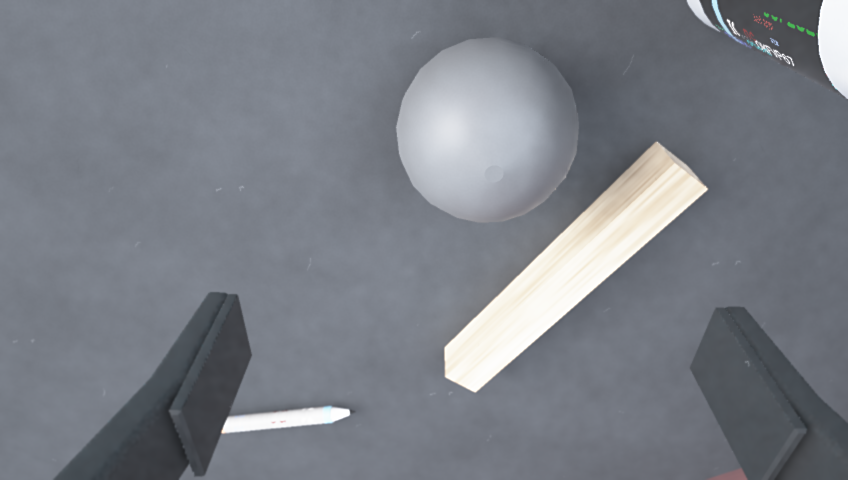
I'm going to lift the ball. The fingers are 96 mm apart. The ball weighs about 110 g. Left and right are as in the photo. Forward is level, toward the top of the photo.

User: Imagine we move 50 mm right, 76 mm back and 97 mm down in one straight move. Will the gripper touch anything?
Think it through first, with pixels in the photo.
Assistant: Path of the gripper's tip: [472, 331] to [566, 305]
Height above the table: 148 mm to 51 mm
Nothing is in the way.
Answer: No.

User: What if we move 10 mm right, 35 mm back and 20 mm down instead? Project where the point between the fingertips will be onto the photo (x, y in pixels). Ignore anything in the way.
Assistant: [496, 372]

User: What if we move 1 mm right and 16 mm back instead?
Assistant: [472, 384]

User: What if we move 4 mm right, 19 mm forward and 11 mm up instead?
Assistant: [504, 295]

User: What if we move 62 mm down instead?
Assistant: [461, 190]

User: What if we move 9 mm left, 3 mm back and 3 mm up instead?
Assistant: [431, 351]

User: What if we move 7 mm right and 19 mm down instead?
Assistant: [496, 277]

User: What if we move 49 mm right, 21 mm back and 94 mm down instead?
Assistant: [584, 200]
